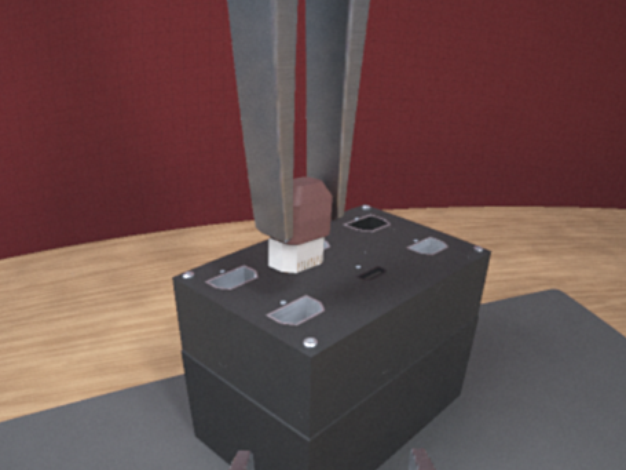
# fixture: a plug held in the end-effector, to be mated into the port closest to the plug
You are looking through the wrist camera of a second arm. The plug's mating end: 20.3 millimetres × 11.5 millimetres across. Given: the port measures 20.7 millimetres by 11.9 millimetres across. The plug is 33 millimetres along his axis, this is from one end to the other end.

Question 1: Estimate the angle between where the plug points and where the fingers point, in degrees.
6°
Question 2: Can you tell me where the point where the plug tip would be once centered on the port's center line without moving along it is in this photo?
[299, 269]
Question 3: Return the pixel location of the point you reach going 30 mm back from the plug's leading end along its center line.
[302, 188]
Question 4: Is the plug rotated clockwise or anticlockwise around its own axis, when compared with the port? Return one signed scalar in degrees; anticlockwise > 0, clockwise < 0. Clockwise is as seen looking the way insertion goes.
1
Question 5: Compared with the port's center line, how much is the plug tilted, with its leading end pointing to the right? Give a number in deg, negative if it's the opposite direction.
-2
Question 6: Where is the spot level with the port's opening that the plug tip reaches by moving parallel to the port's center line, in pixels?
[297, 305]
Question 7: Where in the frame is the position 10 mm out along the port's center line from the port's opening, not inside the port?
[299, 288]
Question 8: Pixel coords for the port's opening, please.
[298, 311]
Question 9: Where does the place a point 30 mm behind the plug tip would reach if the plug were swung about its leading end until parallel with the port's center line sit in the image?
[299, 189]
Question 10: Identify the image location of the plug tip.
[298, 263]
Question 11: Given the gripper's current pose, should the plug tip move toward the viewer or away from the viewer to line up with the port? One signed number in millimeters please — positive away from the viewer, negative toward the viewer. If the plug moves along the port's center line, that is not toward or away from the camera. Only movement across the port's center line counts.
-4.5
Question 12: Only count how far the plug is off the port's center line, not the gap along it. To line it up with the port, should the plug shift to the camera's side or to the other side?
the camera's side
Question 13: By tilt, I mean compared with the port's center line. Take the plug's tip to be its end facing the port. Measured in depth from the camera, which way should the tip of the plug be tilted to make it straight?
Away from the camera
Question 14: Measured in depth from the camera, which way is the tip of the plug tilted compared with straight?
Toward the camera
